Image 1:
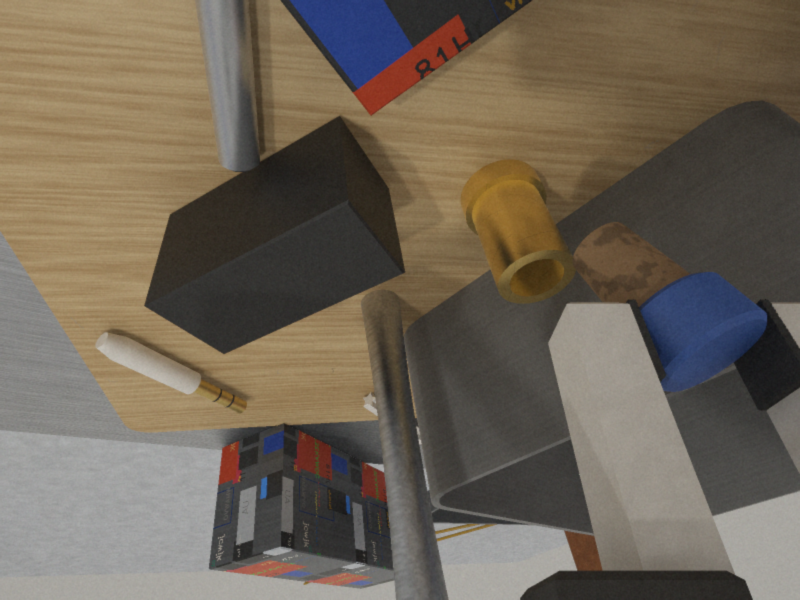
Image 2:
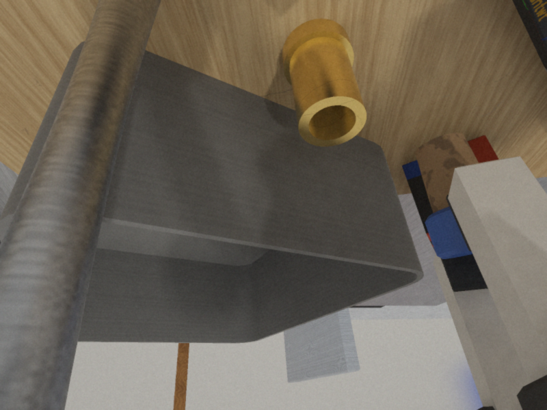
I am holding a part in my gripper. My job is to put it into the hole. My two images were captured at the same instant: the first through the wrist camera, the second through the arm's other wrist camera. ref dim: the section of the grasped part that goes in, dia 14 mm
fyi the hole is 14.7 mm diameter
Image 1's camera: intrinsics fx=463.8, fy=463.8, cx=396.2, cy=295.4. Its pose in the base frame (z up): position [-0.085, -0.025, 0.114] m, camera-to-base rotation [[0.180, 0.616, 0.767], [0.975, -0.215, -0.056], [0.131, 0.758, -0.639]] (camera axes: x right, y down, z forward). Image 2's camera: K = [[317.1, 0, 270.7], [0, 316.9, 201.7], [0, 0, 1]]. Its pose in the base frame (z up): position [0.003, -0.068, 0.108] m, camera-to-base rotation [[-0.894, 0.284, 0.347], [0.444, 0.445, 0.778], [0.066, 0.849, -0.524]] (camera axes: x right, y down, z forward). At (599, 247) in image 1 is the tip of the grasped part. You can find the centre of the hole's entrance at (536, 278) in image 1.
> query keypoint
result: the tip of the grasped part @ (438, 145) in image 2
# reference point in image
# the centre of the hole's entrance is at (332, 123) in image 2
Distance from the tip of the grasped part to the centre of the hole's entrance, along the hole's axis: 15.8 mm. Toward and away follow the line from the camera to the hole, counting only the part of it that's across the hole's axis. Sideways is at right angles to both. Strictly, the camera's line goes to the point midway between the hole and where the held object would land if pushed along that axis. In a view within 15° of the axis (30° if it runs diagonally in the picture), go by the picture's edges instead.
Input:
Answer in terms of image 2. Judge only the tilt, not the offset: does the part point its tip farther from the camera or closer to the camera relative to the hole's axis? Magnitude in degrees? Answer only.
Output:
closer, 14°
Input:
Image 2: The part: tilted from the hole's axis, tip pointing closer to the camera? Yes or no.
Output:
yes
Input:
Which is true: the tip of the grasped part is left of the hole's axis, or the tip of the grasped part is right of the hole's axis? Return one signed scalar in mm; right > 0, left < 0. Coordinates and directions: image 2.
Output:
+25
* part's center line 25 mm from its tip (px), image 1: (695, 338)
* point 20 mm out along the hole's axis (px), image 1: (563, 339)
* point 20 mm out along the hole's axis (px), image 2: (344, 175)
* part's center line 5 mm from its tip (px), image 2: (445, 161)
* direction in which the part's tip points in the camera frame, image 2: [-0.18, -0.93, 0.33]
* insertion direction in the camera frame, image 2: [-0.07, -0.85, 0.52]
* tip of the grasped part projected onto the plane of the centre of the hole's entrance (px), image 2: (420, 105)
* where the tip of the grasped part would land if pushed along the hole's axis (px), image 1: (570, 198)
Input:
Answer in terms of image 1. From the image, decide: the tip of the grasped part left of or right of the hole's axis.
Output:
right
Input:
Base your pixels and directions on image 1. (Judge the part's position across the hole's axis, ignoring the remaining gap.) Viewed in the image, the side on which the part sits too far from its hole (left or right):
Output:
Right
